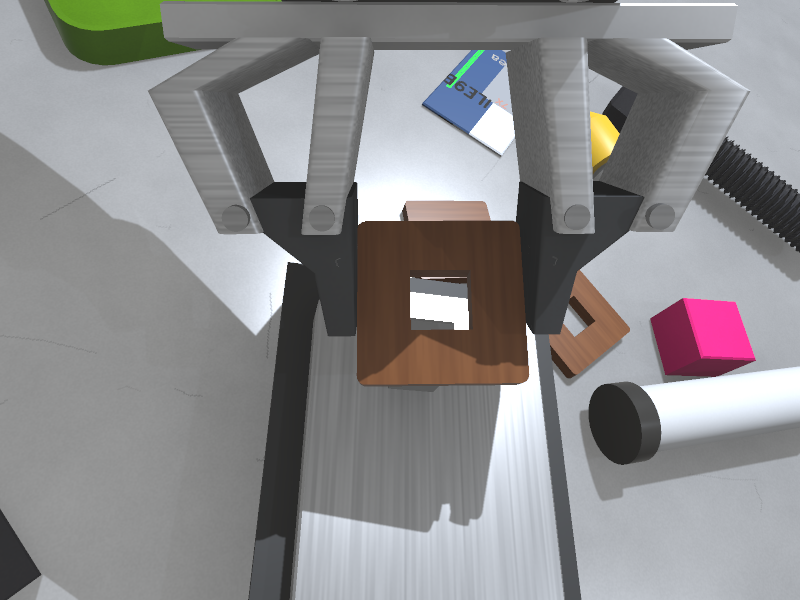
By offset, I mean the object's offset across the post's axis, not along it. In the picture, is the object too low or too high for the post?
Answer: It's too high in the picture.

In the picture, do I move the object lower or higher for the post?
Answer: Move it lower in the picture.

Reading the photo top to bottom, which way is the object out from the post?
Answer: Toward the top

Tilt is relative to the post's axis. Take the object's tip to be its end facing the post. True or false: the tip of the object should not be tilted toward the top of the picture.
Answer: True

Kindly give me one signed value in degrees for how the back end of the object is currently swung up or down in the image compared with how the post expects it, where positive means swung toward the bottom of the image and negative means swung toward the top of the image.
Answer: +13°

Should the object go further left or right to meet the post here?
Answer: right

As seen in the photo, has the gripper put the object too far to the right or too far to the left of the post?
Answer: It has put it too far to the left.

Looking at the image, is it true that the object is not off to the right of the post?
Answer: Yes

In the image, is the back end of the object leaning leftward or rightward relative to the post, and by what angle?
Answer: Leftward, 13°

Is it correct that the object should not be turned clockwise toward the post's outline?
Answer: No

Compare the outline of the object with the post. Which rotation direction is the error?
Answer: Counterclockwise
